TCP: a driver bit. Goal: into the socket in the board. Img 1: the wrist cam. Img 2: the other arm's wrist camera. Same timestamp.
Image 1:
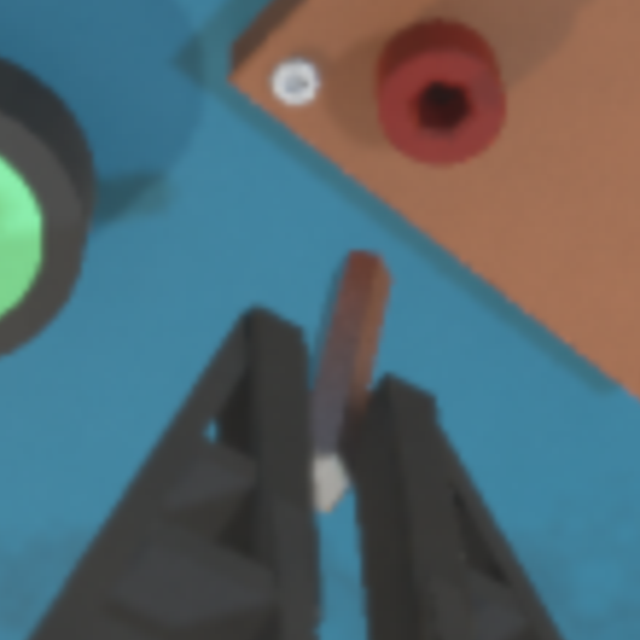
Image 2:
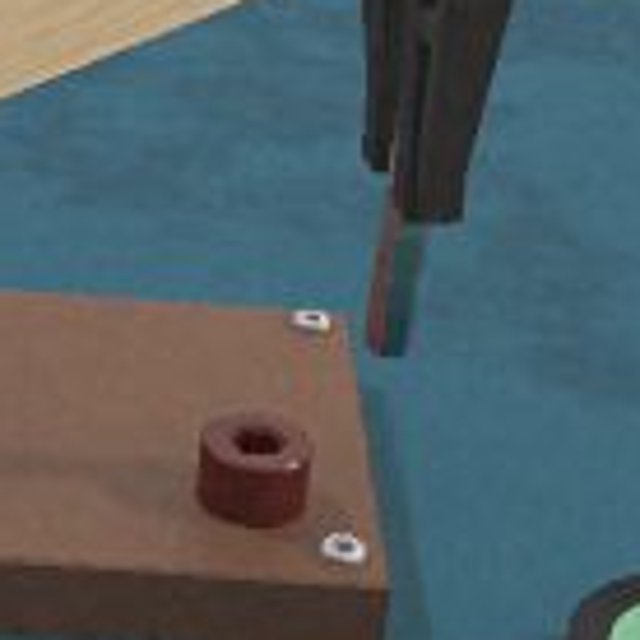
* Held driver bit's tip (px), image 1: x=363, y=273
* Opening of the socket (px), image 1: x=442, y=109
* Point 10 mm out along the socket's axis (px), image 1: x=449, y=153
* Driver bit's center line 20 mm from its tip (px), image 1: x=341, y=365
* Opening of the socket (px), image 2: x=257, y=439
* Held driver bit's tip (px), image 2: x=386, y=346
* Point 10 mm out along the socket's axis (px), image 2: x=264, y=369
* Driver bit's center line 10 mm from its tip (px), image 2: x=396, y=282
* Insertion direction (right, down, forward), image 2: [-0.07, 0.94, 0.34]
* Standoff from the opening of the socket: 13.9 mm
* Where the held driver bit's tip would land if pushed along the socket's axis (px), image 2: x=374, y=444
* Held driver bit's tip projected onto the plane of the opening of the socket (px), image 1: x=358, y=205
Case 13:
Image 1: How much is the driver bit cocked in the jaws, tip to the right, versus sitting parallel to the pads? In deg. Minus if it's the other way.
10.8
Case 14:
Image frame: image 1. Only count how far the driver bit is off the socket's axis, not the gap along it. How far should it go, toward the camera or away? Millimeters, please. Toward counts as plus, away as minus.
+10.8 mm
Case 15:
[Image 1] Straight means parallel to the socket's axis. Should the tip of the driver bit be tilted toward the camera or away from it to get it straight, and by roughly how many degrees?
Toward the camera, 7.8°
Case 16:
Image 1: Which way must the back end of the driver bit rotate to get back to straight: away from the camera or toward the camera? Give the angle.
Away from the camera, 7.8°
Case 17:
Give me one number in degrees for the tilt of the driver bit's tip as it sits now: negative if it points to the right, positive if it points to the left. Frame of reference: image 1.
-7.1°
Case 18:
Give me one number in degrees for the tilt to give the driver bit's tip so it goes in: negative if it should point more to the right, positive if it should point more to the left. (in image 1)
+7.1°
